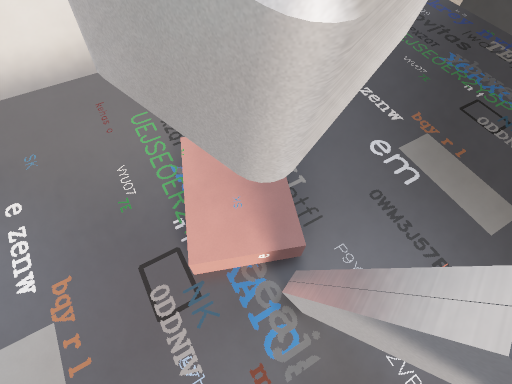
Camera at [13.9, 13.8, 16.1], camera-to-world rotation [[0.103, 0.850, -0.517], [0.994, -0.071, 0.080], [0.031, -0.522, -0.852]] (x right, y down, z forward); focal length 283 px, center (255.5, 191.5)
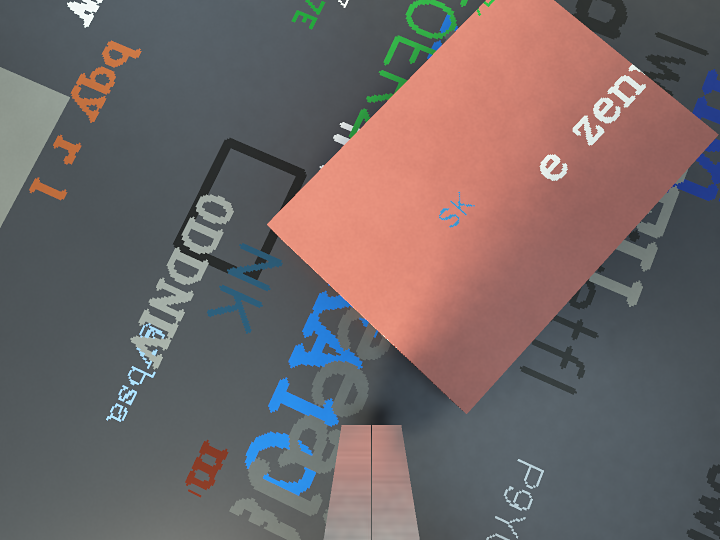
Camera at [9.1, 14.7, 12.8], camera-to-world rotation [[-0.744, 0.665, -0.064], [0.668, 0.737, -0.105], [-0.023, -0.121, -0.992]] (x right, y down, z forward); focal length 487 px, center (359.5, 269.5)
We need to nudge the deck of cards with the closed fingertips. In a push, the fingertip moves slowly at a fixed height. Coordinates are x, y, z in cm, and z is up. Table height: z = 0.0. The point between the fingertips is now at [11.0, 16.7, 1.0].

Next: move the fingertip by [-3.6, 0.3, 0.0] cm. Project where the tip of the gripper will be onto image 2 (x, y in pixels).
[492, 353]

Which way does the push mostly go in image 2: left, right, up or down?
right

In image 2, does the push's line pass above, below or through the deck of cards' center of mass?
Below it

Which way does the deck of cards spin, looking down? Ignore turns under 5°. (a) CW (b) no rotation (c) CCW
c
